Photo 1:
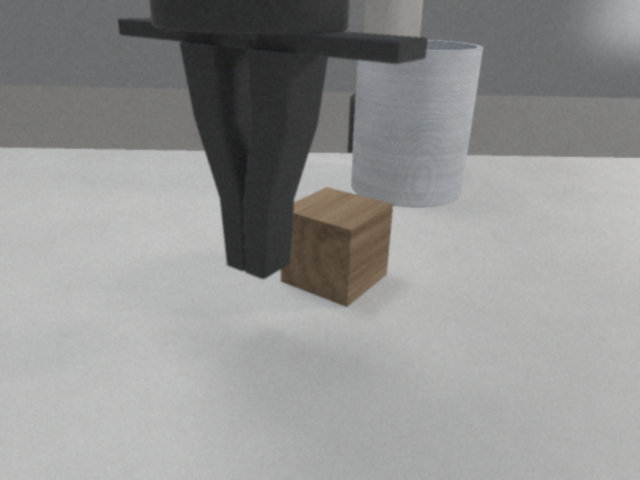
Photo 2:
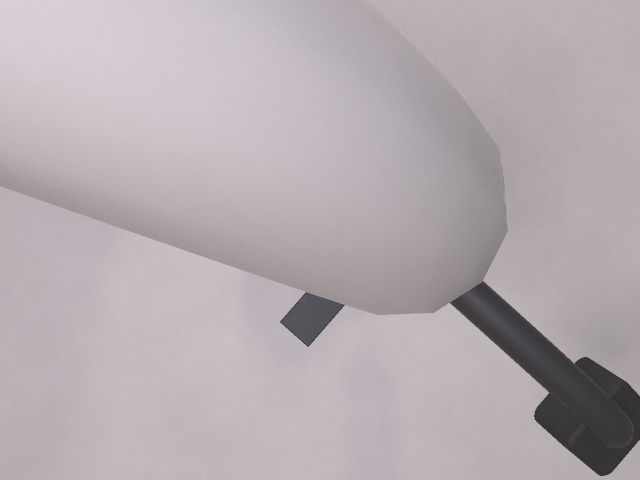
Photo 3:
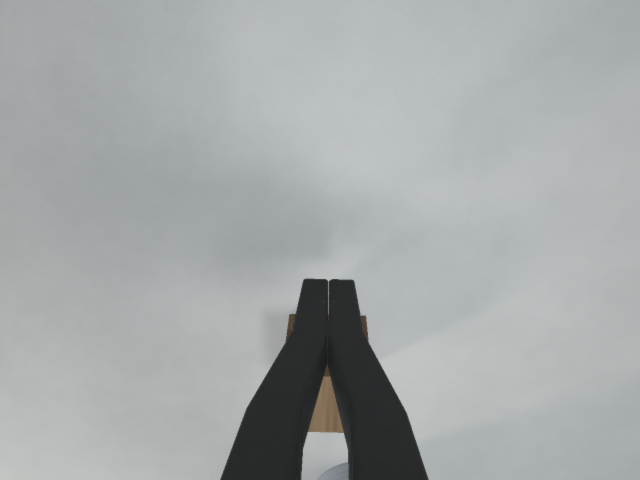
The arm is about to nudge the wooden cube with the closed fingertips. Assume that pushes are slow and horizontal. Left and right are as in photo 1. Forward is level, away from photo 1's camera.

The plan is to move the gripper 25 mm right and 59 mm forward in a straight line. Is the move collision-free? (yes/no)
no
